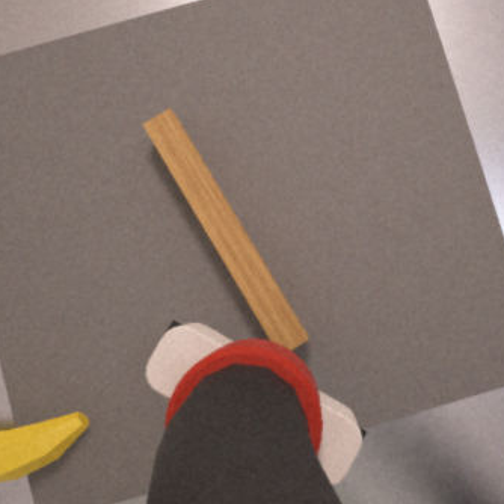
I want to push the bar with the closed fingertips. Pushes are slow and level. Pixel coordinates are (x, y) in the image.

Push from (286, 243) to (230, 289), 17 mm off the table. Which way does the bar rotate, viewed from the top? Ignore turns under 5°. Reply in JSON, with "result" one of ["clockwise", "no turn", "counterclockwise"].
{"result": "clockwise"}
